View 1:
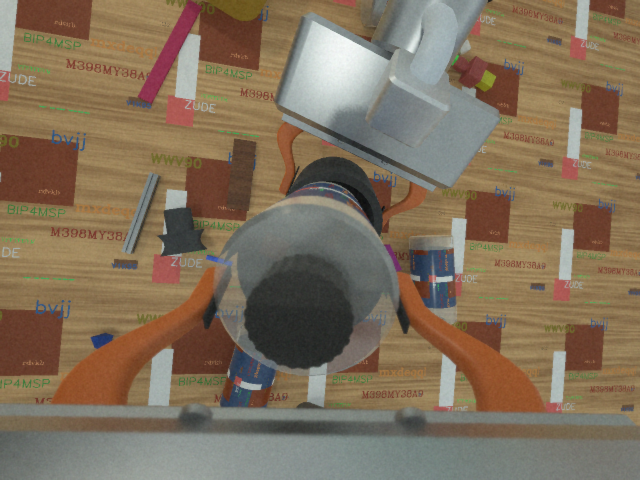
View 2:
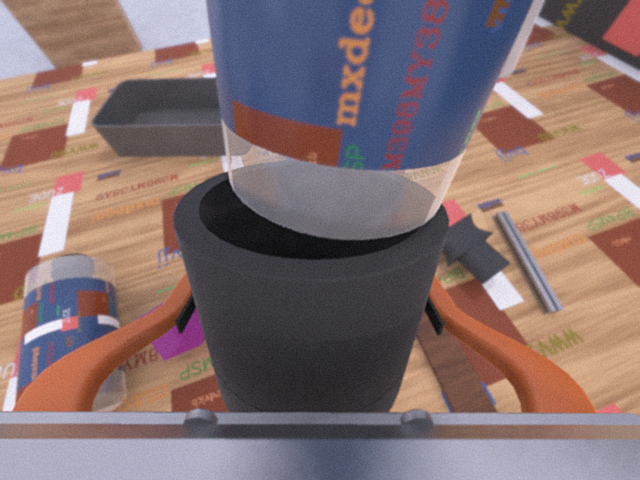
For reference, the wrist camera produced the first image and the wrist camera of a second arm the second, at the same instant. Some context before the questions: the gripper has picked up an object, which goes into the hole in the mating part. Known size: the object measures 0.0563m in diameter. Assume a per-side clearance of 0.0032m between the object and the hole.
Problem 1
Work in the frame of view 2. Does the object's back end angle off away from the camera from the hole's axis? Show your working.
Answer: If it were straight, the object would be seen about 71° from end-on
It's seen about 62° from end-on
Its back end leans 71 - 62 = 9° toward the camera, so its leading end points away from the camera
Final answer: No

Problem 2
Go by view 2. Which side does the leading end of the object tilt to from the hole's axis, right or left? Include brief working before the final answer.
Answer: Leading end at (334, 177)
30 mm back along its center line: (353, 49)
If it were straight, that would be at (342, 48)
The difference has a component of 10.0 px right
At about 4.63 px/mm, that's 10.0 / 4.63 = 2.2 mm
Its back end leans asin(2.2 / 30) = 4° that way, so its leading end points left
Final answer: Left
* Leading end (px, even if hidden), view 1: (322, 222)
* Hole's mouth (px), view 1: (330, 224)
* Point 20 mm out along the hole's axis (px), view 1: (329, 235)
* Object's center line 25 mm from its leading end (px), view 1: (320, 230)
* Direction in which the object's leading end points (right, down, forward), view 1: [0.07, -0.23, 0.97]
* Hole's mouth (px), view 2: (312, 195)
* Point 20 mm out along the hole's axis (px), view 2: (313, 123)
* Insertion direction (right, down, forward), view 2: [-0.02, 0.86, 0.51]
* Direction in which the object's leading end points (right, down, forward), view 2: [-0.09, 0.76, 0.64]
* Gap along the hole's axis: 6.2 mm
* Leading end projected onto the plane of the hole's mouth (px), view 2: (333, 197)
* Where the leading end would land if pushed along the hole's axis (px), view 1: (322, 219)

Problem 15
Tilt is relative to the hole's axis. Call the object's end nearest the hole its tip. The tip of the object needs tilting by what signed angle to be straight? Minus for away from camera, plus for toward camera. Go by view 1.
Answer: +10°

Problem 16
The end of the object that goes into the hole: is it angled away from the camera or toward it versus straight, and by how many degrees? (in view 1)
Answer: Away from the camera, 10°
